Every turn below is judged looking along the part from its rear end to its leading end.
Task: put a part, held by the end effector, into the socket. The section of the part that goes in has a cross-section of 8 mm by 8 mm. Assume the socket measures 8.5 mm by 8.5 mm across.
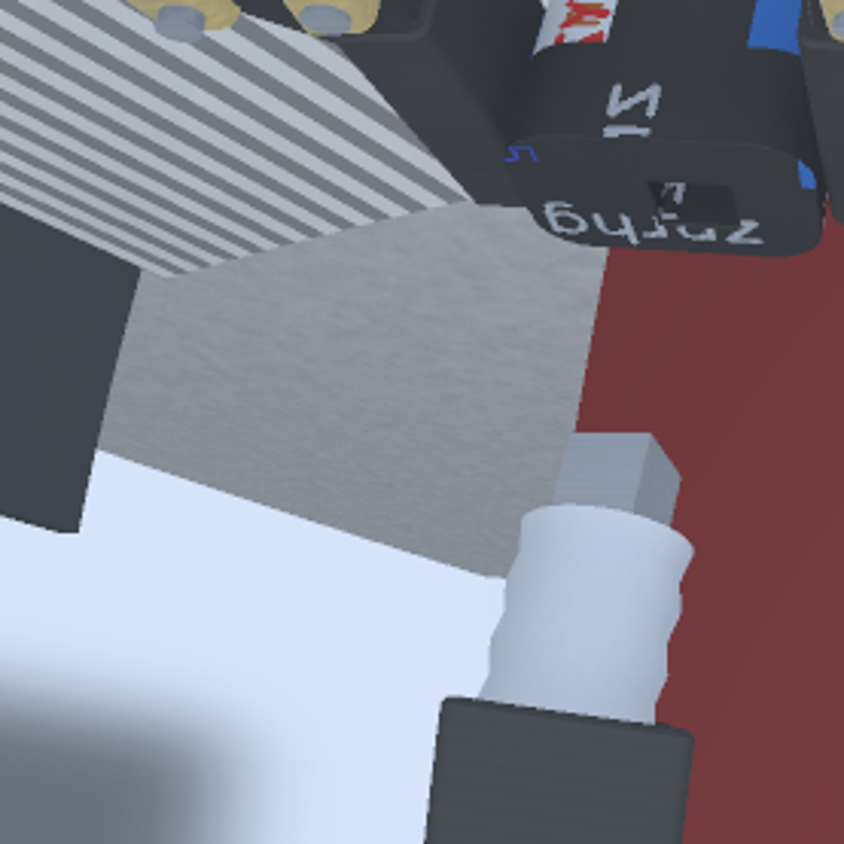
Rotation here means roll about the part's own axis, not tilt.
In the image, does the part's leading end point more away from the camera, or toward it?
away
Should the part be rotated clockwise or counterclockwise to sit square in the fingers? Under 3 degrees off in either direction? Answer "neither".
clockwise
